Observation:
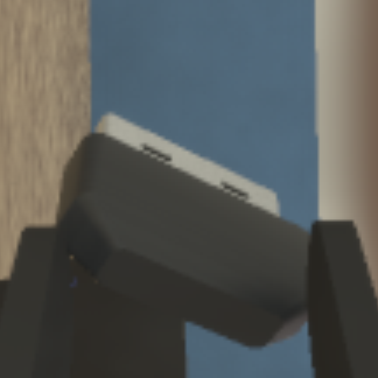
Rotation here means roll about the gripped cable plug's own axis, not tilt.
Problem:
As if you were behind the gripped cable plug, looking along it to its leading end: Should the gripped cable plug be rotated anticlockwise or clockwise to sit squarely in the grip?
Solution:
Anticlockwise
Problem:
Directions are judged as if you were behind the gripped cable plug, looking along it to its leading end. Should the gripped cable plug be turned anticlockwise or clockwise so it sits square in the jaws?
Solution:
Anticlockwise
